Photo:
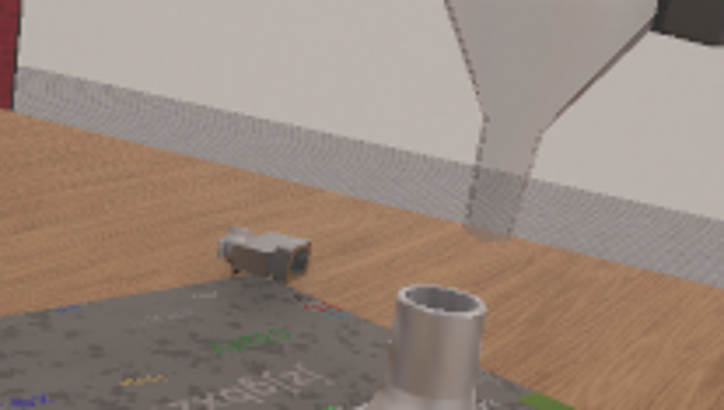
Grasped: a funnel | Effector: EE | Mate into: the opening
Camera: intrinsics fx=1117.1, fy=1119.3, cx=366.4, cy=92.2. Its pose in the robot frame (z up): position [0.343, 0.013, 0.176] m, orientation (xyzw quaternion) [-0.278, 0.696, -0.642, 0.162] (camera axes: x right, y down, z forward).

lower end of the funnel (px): (486, 234)
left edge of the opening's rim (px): (405, 293)
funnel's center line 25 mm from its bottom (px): (512, 129)
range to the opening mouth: 26.0 cm
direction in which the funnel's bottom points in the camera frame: [-0.21, 0.96, 0.17]
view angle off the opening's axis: 73.2 degrees
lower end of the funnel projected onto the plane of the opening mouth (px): (476, 299)

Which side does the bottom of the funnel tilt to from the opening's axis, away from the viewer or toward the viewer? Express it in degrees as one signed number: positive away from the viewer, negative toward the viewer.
2.5

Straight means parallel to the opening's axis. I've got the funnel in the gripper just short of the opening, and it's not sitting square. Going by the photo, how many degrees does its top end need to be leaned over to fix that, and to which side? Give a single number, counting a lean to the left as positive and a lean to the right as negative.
5.0°

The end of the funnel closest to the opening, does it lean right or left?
It leans left.

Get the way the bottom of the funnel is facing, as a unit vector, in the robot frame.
[0.10, 0.00, -1.00]

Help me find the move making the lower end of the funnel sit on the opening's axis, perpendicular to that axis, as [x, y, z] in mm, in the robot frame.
[4.7, 7.7, 0.0]

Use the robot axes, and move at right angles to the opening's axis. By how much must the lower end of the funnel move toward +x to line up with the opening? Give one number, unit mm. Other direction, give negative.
4.7

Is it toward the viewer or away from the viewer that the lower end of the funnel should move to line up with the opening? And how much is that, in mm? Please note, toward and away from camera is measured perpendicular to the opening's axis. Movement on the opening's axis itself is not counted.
Hard to tell from this view: probably between 13.0 mm toward and 2.0 mm toward. A closer look or another angle would help.
